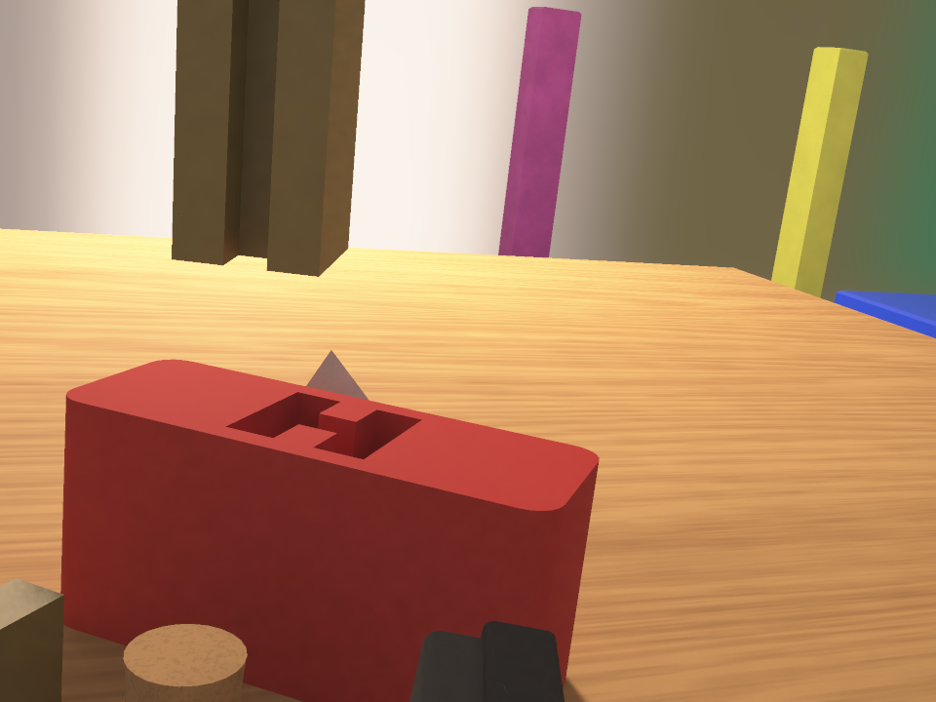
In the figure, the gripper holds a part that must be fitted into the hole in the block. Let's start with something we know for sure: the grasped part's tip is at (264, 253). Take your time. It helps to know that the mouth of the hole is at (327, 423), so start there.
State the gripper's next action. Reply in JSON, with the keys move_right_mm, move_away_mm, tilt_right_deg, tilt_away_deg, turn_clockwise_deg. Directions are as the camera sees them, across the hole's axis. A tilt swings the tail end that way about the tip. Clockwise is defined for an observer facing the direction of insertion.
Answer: {"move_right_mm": 20.2, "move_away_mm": -21.5, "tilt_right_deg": 1, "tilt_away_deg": 2, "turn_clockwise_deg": 15}
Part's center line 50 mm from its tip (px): (273, 64)
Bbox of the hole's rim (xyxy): [227, 395, 420, 455]
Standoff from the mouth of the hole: 3.98 cm
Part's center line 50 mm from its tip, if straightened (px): (278, 64)
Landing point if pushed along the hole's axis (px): (255, 393)
